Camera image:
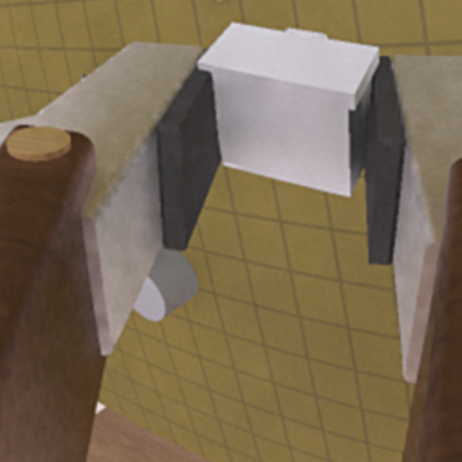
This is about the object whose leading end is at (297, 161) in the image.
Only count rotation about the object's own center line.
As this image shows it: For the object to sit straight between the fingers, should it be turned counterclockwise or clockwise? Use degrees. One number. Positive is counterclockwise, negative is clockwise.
18
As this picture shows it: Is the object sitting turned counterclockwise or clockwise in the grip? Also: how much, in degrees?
clockwise, 18°
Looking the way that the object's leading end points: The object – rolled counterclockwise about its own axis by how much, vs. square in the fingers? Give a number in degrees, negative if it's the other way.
-18
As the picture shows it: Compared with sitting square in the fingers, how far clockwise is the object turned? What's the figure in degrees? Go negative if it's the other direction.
18
